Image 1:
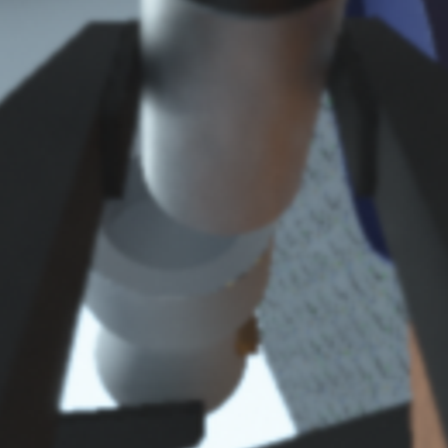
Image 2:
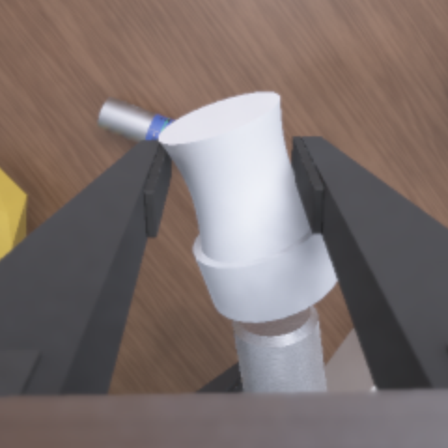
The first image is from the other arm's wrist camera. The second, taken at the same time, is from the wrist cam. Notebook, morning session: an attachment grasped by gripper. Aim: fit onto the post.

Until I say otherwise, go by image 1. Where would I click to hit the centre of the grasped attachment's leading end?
[172, 206]

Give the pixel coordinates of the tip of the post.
[223, 167]

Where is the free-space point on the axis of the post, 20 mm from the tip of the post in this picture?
[217, 222]

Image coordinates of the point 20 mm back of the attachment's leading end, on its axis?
[171, 271]

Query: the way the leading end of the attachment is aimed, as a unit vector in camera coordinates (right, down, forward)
[0.02, -0.73, -0.68]

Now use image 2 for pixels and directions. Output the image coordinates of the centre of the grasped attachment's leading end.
[275, 278]

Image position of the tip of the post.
[274, 313]

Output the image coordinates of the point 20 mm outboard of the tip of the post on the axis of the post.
[265, 252]

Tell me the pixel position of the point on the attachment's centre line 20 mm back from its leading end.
[253, 215]

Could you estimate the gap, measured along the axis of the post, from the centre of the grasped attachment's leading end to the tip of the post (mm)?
16.2

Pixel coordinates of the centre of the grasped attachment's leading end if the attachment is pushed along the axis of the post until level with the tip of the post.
[282, 328]

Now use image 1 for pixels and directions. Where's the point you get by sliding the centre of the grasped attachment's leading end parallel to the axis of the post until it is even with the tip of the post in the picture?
[173, 160]

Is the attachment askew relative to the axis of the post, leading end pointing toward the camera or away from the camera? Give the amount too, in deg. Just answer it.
10 degrees away

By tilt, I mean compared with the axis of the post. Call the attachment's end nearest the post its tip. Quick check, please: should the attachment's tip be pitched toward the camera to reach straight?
Yes

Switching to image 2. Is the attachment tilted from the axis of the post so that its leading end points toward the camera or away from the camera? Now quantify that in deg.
0 degrees

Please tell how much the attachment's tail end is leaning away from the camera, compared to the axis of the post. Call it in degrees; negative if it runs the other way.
0
